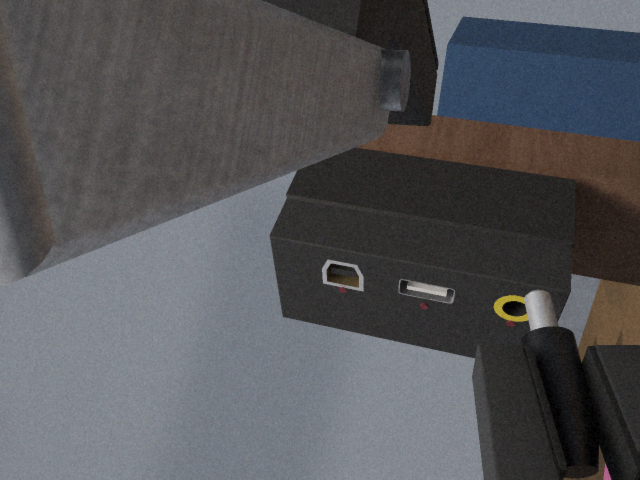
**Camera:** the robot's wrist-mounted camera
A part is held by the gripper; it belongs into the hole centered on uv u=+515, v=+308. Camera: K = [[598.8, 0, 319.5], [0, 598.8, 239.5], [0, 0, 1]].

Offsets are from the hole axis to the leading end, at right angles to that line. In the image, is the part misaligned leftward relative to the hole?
No
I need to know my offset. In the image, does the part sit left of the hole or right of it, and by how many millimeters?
Right of it, 4.3 mm
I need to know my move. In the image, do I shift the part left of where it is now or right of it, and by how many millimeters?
Left of it, 4.3 mm
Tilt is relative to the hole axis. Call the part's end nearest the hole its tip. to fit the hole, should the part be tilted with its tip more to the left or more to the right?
right
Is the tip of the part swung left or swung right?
It's swung left.
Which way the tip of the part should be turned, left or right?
It should be turned to the right.
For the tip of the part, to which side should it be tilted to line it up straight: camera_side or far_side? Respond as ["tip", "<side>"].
["tip", "far_side"]
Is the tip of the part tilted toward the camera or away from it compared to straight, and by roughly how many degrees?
Toward the camera, 5°
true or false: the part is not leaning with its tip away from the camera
true
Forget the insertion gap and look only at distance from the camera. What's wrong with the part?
Too close to the camera.
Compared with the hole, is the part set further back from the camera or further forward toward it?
Further forward
